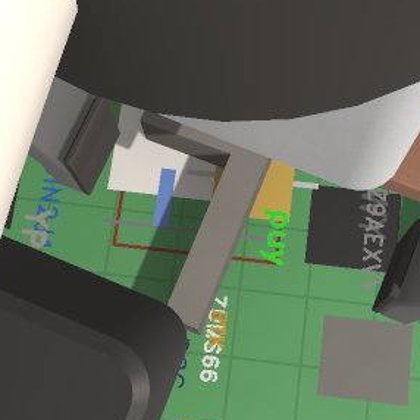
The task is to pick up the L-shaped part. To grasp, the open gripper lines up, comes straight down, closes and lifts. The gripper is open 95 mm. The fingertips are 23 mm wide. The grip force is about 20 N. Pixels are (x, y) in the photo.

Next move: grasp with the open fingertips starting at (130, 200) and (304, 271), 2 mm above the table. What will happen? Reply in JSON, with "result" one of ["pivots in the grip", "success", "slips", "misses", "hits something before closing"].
{"result": "success"}
